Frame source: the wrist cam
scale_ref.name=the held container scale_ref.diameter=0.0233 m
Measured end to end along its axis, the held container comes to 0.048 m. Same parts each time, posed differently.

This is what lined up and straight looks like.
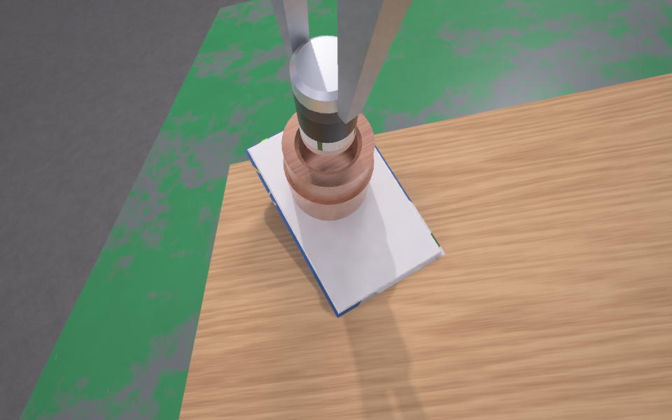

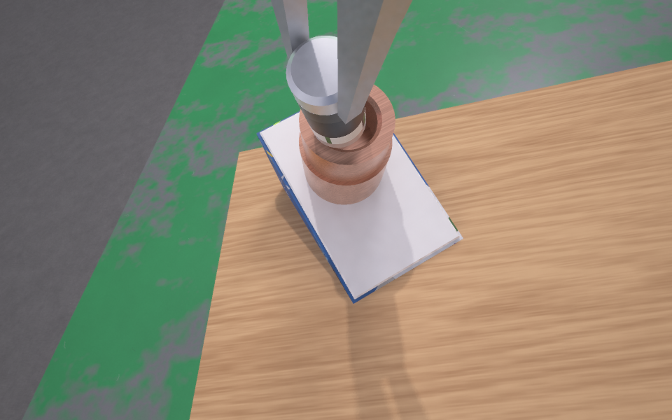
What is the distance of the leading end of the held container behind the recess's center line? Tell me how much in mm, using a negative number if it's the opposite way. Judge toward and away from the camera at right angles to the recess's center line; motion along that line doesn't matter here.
-4
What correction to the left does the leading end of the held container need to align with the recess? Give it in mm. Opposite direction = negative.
-3
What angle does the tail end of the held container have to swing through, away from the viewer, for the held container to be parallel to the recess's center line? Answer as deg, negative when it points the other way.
7
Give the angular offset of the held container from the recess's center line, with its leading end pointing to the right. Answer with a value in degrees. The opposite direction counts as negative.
7
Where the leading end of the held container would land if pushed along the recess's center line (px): (338, 126)
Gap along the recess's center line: 4 mm

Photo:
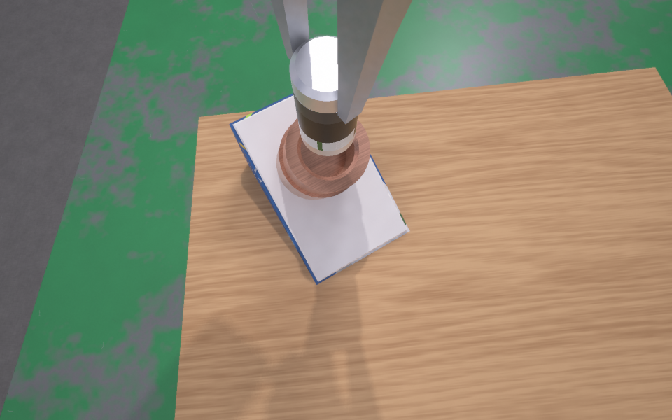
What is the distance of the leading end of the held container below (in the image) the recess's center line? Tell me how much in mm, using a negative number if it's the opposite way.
-3
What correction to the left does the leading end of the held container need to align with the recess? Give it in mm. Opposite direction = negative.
-5
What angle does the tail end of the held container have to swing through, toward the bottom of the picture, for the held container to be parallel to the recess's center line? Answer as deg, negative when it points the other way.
14
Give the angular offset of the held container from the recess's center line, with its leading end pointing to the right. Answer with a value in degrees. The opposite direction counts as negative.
10
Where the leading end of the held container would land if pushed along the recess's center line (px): (319, 142)
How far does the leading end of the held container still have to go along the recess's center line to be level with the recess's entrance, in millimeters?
Unclear when looking along the axis: roughly 15 to 35 mm. A side view would help.

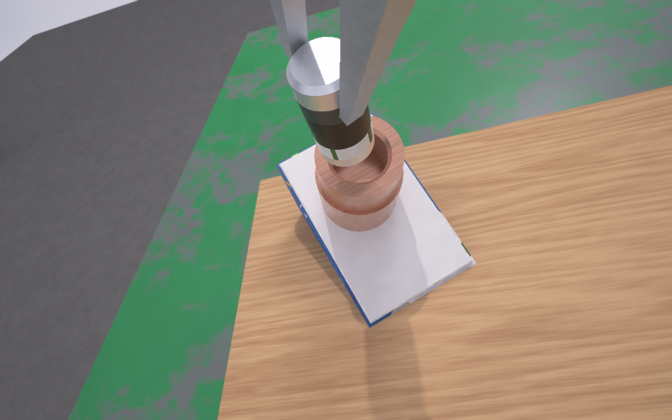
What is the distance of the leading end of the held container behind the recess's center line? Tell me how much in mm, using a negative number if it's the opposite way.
-4
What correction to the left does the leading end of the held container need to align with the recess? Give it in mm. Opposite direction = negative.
-5
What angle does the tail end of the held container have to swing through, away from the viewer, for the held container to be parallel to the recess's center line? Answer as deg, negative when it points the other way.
-6
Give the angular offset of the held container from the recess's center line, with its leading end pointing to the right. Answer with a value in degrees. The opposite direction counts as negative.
9
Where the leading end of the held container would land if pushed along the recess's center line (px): (348, 162)
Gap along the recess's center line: 19 mm

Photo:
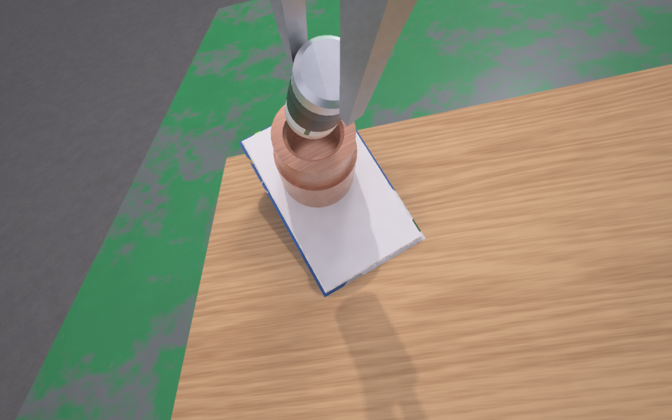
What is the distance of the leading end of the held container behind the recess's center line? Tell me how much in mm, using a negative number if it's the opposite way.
-3
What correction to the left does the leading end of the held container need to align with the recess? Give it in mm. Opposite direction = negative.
0
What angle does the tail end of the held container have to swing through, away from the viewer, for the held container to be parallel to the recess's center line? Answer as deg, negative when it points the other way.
13
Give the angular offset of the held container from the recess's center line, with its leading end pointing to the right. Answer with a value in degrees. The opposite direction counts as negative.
-9
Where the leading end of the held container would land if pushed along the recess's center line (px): (314, 138)
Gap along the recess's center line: 26 mm

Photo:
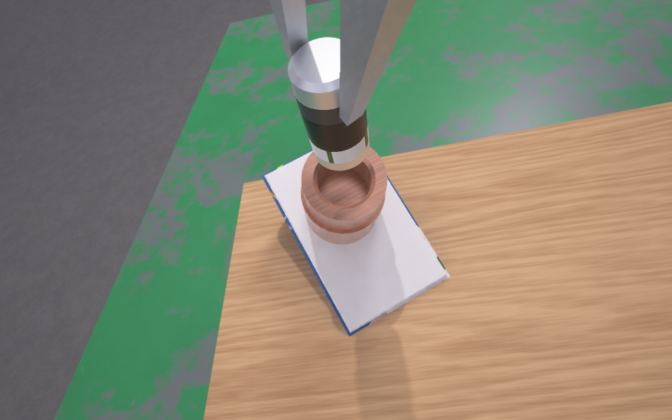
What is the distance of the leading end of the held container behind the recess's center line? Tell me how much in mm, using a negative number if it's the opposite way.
3
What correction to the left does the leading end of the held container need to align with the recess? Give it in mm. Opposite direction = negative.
-2
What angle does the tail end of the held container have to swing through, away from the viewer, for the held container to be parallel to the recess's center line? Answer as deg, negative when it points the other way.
-12
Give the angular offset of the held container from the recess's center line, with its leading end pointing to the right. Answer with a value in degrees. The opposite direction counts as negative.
9
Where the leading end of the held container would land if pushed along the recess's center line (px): (340, 173)
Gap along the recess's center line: 30 mm

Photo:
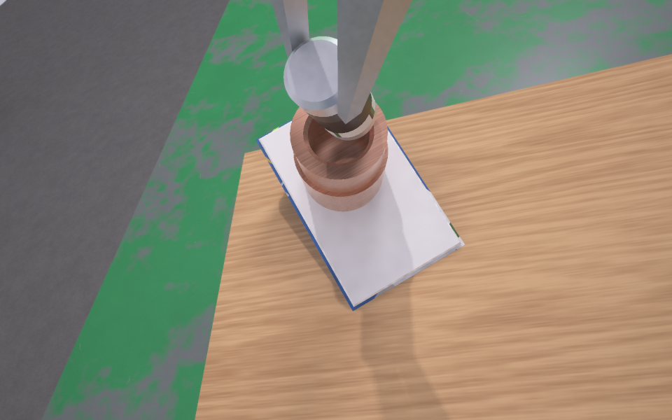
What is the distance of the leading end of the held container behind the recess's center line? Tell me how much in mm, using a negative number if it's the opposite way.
6
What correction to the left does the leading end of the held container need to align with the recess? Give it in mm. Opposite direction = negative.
6
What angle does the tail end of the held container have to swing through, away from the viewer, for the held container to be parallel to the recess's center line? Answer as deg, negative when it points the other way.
8
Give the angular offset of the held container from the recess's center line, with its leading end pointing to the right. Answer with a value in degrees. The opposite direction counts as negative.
12
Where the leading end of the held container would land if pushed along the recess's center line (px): (350, 117)
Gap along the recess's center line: 4 mm
